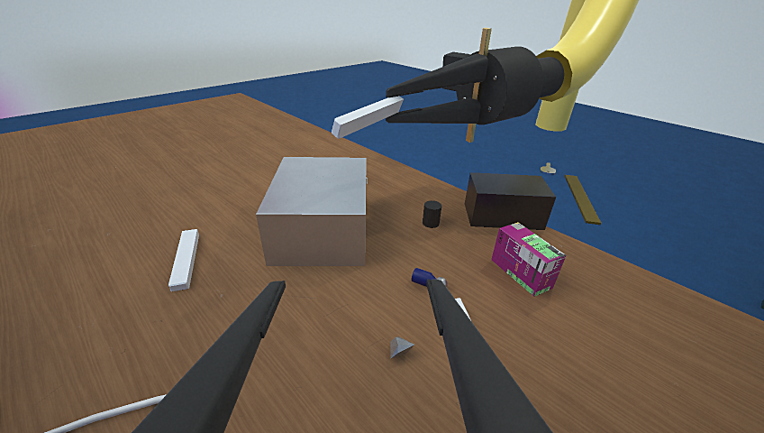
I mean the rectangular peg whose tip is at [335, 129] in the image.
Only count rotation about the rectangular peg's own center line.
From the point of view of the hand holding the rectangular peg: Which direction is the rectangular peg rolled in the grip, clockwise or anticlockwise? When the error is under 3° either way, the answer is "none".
anticlockwise
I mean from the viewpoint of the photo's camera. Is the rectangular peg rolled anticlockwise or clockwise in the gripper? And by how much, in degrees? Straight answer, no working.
clockwise, 22°
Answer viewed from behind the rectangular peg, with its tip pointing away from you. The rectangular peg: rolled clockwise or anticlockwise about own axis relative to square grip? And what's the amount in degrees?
anticlockwise, 22°
